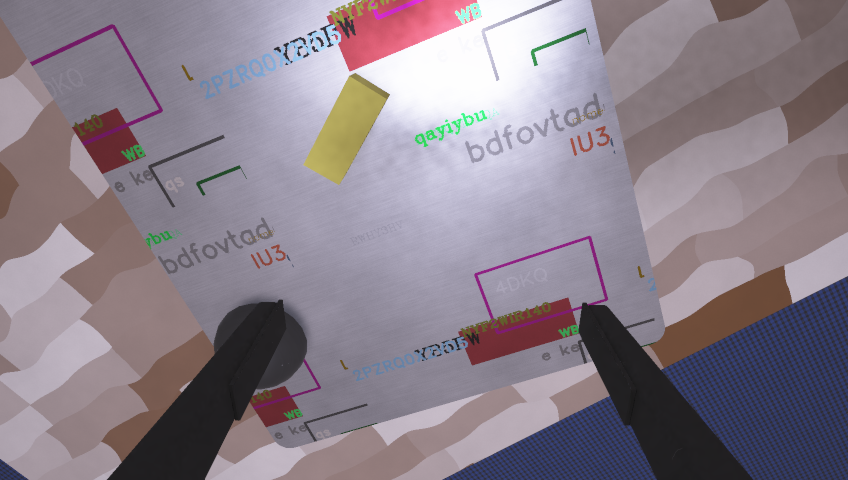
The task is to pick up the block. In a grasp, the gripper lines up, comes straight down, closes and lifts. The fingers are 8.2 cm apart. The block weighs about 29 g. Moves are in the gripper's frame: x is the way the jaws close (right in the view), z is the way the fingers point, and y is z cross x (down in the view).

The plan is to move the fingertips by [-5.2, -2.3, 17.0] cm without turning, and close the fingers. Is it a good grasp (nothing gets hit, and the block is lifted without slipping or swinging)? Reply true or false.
true
